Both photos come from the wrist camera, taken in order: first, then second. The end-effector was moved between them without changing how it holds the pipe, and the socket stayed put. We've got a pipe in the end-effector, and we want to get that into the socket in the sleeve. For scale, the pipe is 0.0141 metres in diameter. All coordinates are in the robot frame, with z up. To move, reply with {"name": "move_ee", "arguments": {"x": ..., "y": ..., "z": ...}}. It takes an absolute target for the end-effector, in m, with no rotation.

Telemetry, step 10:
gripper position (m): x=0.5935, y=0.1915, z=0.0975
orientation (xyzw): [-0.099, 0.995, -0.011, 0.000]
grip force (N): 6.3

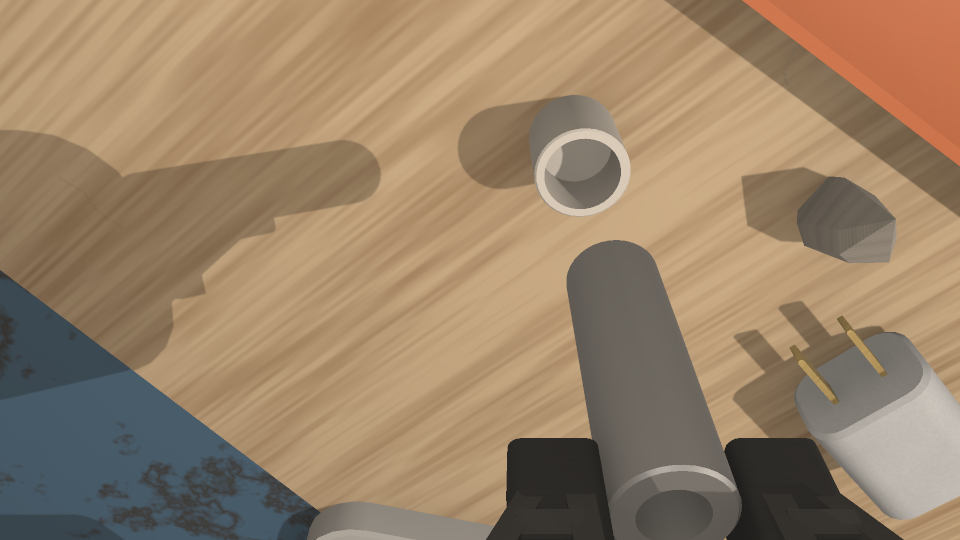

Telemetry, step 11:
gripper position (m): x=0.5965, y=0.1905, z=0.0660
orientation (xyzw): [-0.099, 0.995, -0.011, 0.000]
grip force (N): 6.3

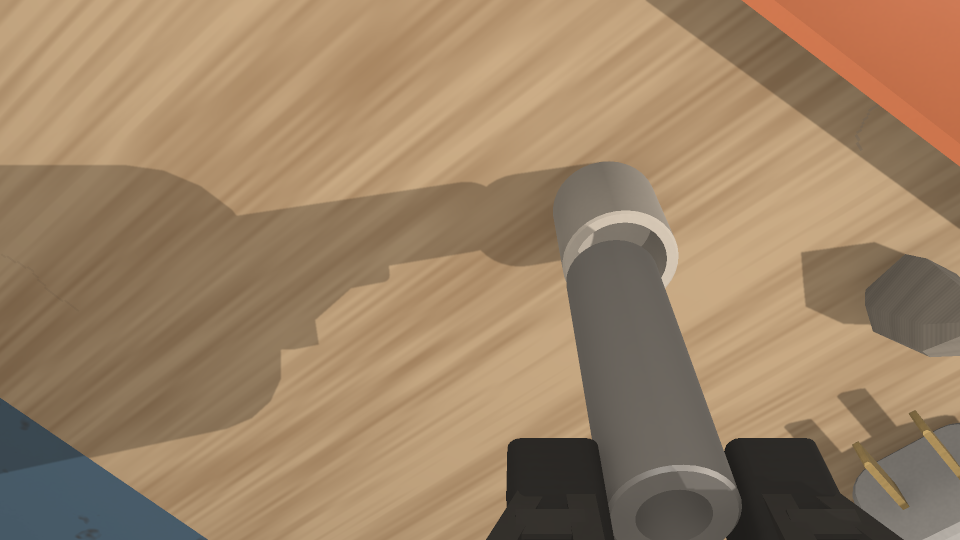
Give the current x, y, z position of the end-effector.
x=0.5965, y=0.1905, z=0.0660
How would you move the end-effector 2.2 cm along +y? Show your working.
Now at x=0.5965, y=0.1905, z=0.0660
Move by x=0.0000, y=0.0220, z=0.0000
x: 0.5965 + 0.0000 = 0.5965
y: 0.1905 + 0.0220 = 0.2125
z: 0.0660 + 0.0000 = 0.0660
So: {"name": "move_ee", "arguments": {"x": 0.5965, "y": 0.2125, "z": 0.0660}}
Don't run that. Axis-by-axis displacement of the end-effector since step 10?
x=0.0030, y=-0.0010, z=-0.0315
